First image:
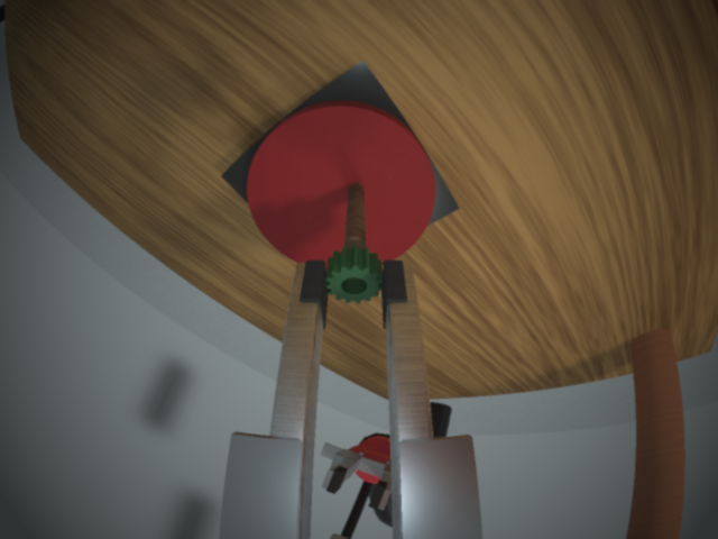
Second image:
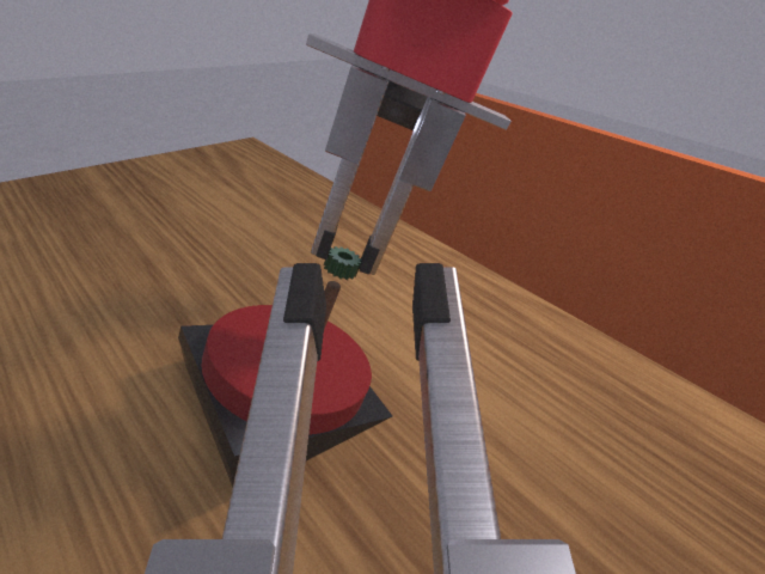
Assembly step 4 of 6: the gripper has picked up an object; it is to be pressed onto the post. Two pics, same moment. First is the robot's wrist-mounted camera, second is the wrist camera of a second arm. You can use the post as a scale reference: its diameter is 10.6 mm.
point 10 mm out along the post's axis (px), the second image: (339,272)
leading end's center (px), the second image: (339,269)
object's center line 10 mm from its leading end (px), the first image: (354,282)
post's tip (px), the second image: (334,283)
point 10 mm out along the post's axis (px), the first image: (355,259)
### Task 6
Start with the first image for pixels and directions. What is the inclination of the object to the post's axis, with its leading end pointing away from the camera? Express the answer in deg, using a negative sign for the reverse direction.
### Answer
-6
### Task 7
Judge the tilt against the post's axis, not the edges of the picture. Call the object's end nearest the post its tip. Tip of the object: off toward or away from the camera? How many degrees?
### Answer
Toward, 6°
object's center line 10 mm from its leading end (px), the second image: (344,258)
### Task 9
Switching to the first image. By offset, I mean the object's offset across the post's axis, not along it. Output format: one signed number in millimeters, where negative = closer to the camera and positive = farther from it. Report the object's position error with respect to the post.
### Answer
1.5
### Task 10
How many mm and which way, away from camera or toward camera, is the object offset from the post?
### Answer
1.5 mm away from the camera.
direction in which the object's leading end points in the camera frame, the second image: [-0.36, 0.80, 0.49]
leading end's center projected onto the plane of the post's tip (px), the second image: (334,284)
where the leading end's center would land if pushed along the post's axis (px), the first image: (354,248)
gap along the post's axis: 12.7 mm
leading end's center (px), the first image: (354,265)
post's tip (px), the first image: (355,246)
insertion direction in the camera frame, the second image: [-0.37, 0.84, 0.40]
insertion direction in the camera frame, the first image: [-0.01, -0.67, 0.74]
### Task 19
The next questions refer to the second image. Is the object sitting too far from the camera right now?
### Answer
No
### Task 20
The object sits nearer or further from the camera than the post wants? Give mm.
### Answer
Nearer, 1.5 mm.
